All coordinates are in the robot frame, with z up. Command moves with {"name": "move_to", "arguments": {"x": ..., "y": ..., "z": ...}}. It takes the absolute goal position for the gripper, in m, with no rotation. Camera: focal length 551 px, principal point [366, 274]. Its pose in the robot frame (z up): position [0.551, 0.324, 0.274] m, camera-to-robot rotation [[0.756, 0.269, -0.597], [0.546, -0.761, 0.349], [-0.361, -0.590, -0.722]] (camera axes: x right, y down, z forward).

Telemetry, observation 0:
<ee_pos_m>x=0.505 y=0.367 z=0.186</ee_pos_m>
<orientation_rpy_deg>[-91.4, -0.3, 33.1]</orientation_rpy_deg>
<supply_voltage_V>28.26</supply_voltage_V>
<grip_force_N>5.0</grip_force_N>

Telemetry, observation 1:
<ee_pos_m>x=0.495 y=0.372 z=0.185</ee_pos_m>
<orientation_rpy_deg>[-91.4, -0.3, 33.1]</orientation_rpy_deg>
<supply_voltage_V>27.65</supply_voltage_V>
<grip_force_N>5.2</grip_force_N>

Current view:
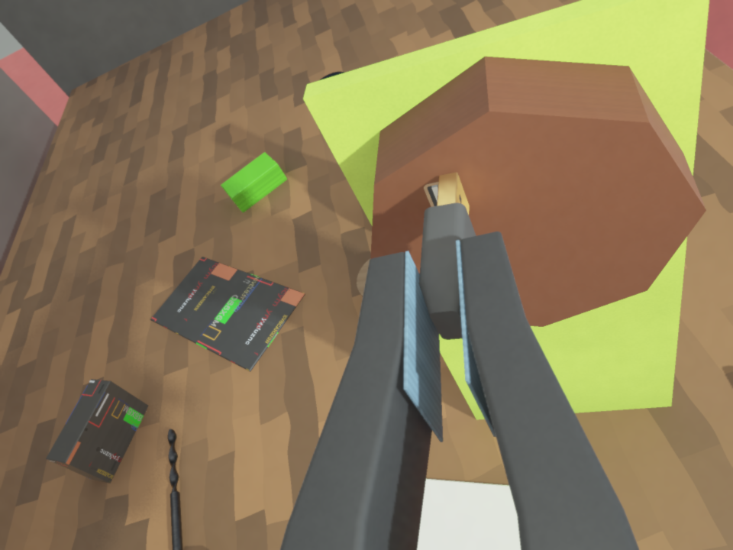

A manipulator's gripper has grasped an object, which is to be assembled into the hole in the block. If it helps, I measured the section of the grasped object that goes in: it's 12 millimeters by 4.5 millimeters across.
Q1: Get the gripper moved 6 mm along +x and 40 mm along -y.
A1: {"name": "move_to", "arguments": {"x": 0.501, "y": 0.332, "z": 0.185}}

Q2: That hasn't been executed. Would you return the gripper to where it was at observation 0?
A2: {"name": "move_to", "arguments": {"x": 0.505, "y": 0.367, "z": 0.186}}

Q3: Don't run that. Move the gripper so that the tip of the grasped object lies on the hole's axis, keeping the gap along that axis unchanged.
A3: {"name": "move_to", "arguments": {"x": 0.492, "y": 0.370, "z": 0.182}}
